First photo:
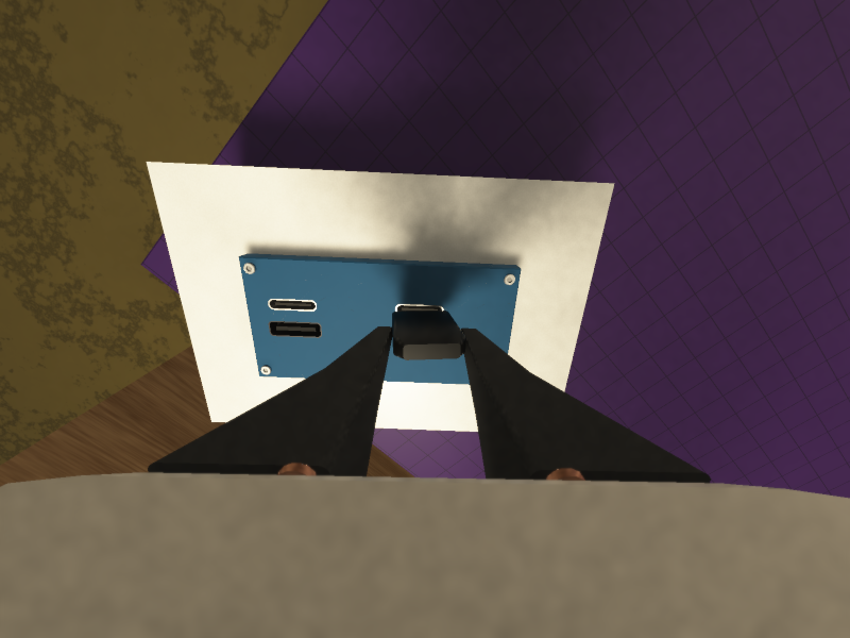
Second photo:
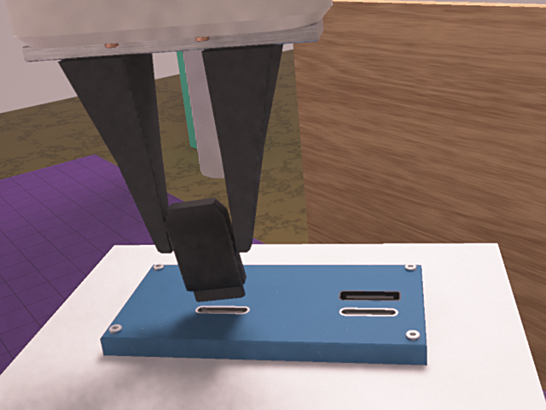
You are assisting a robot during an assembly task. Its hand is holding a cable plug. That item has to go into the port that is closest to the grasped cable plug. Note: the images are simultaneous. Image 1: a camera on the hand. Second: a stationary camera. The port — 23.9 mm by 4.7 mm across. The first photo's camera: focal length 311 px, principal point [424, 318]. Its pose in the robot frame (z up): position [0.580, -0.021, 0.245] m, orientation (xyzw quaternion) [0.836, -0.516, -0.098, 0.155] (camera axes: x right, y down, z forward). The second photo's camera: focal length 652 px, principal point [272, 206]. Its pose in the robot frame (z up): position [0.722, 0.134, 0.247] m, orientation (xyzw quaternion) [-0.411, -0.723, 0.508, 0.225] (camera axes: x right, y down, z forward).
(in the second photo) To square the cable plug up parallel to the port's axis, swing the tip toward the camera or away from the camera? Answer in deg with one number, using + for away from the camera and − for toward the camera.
-2
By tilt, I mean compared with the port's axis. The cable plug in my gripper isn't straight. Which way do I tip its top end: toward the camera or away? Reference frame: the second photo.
Away from the camera.
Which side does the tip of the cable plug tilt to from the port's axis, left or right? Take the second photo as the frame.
Right
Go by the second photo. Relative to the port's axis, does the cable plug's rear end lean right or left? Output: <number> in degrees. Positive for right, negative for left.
-8
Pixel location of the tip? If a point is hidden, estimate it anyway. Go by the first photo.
[419, 314]
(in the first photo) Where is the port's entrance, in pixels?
[419, 310]
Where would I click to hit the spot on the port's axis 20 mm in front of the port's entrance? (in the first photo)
[418, 324]
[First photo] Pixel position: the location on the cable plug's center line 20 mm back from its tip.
[423, 326]
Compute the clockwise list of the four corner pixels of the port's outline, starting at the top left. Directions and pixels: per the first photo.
[397, 305], [442, 307], [441, 315], [397, 313]
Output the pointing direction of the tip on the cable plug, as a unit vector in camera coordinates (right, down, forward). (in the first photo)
[-0.11, -0.29, 0.95]
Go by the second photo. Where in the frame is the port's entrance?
[222, 309]
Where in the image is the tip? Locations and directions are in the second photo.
[220, 297]
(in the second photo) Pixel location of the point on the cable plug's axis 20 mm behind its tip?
[209, 260]
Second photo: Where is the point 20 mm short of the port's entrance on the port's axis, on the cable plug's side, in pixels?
[216, 271]
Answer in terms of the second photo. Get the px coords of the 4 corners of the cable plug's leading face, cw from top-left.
[197, 297], [246, 292], [244, 297], [195, 302]
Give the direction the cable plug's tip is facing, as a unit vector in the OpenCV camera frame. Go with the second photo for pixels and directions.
[0.22, 0.88, 0.43]
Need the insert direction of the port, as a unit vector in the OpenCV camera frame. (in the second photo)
[0.09, 0.92, 0.38]
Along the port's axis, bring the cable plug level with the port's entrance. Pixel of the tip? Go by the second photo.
[222, 309]
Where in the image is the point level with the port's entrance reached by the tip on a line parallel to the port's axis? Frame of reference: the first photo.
[419, 310]
